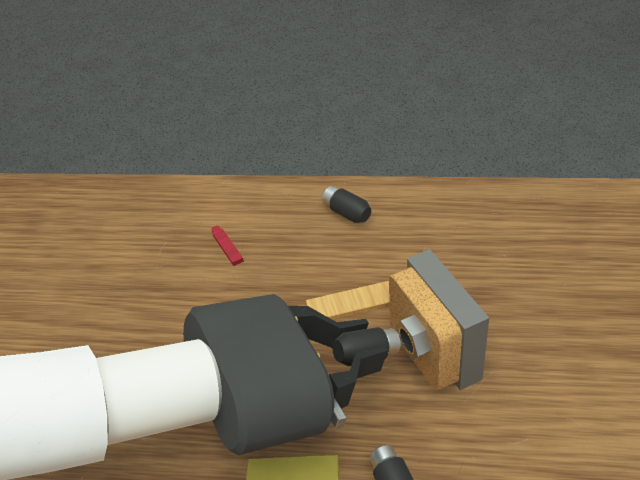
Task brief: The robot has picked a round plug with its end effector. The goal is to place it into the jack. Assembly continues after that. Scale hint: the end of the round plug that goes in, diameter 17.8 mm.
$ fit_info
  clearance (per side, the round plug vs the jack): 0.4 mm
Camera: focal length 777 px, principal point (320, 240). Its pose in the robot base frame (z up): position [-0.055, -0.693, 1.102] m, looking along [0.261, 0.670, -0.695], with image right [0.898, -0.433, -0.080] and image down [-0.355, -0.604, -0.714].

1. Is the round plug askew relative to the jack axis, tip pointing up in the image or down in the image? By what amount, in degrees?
11° down
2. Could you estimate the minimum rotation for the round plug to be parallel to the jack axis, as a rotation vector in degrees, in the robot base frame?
[0, -21, 0]
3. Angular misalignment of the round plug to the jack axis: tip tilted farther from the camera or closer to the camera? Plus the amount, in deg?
18° farther
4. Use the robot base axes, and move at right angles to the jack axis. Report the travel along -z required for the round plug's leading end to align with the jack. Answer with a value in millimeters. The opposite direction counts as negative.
+5.2
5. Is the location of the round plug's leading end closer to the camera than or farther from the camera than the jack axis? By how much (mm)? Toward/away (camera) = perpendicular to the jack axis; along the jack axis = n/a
Unclear from this view: somewhere between 8.0 mm closer and 2.0 mm farther. I'd look again from closer, or from another side.
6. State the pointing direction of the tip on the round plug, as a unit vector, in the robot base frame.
[0.93, 0.01, -0.36]
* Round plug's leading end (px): (396, 340)
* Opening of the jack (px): (406, 340)
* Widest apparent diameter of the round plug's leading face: 18 px
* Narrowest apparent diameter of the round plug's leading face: 10 px
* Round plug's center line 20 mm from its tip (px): (372, 344)
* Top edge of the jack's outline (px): (401, 328)
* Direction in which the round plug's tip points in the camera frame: [0.86, -0.08, 0.50]
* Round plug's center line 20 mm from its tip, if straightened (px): (371, 351)
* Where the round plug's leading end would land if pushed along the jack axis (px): (406, 336)
